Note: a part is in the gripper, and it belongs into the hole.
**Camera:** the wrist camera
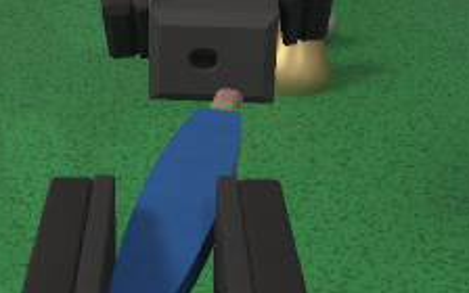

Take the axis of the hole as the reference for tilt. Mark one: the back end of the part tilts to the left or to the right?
left
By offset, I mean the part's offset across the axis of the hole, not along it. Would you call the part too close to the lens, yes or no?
No
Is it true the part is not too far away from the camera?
No
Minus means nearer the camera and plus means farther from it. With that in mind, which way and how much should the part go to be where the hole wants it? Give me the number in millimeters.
-2.8 mm
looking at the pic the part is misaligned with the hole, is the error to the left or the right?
to the right
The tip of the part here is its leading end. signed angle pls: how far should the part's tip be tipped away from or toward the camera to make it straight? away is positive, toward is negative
+5°
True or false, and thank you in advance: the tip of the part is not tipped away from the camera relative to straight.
True
